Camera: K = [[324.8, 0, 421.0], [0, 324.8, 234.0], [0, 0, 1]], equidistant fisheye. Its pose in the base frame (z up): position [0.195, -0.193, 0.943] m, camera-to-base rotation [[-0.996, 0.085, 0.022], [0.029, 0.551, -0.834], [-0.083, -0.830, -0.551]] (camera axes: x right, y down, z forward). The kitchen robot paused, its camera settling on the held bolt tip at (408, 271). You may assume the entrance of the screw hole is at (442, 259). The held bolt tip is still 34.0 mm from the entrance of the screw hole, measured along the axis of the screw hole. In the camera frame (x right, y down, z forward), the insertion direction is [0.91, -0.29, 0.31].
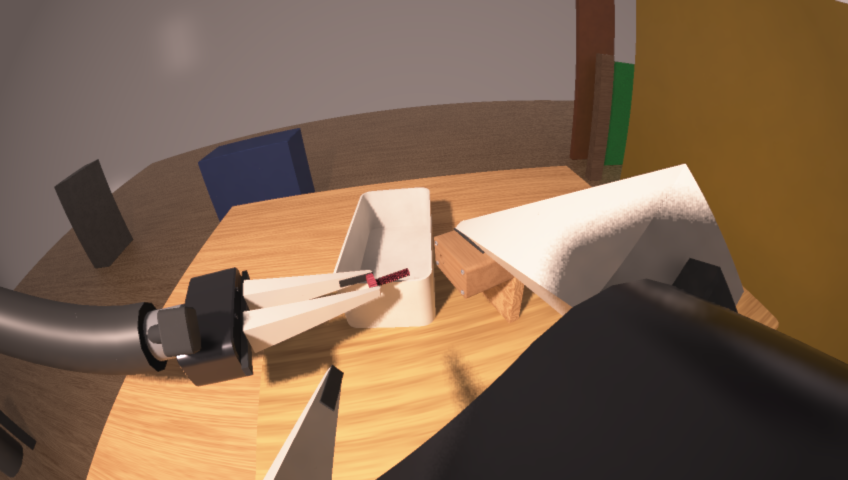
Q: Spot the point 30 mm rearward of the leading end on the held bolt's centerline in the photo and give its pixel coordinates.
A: (377, 282)
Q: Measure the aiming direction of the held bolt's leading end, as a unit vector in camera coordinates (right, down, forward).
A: [0.91, -0.29, 0.31]
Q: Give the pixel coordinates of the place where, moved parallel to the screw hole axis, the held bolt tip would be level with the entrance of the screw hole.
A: (441, 259)
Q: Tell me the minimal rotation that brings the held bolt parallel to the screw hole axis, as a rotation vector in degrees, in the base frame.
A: [0, 0, 0]
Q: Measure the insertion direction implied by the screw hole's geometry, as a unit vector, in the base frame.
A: [-0.92, -0.39, 0.00]
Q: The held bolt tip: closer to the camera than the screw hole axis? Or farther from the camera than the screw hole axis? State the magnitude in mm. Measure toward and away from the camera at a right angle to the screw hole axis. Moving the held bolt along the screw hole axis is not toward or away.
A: Unclear from this view: somewhere between 8 mm closer and 3 mm farther. A closer look or another angle would help.
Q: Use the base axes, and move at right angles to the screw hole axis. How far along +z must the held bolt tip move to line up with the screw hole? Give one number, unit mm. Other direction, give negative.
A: 1
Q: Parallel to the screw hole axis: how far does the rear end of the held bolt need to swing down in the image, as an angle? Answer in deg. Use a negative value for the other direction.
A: 0
